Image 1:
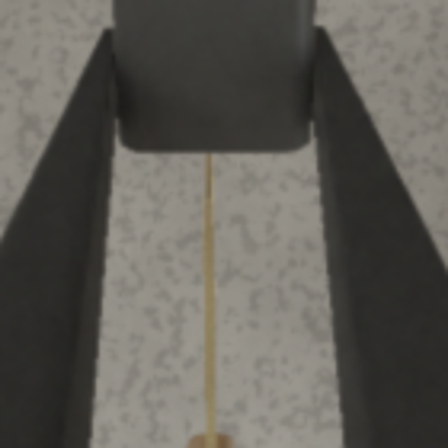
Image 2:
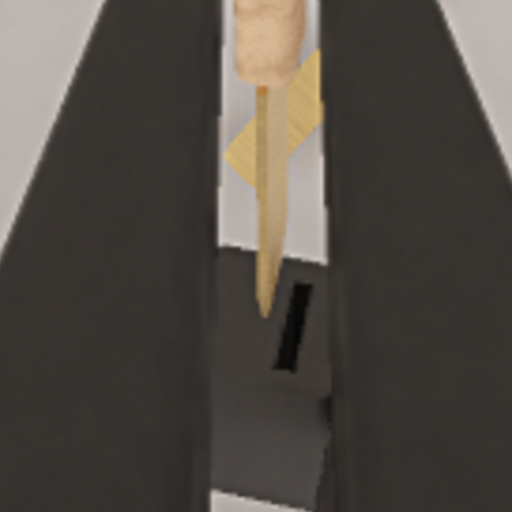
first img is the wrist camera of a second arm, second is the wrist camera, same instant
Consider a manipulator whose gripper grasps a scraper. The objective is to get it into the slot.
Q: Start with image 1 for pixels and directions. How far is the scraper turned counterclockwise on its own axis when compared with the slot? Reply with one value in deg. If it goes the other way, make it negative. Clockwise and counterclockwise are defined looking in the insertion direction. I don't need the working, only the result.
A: 0
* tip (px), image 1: (208, 174)
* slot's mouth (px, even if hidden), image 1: (183, 112)
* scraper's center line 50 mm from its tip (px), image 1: (211, 395)
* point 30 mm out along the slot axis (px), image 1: (186, 258)
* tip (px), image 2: (273, 284)
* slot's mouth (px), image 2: (294, 323)
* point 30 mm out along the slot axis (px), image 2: (295, 232)
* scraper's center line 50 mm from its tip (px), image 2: (272, 116)
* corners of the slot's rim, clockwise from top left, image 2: (294, 279), (312, 282), (294, 369), (275, 365)
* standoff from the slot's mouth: 12.2 mm
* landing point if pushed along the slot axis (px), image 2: (273, 319)
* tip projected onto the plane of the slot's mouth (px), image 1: (208, 112)
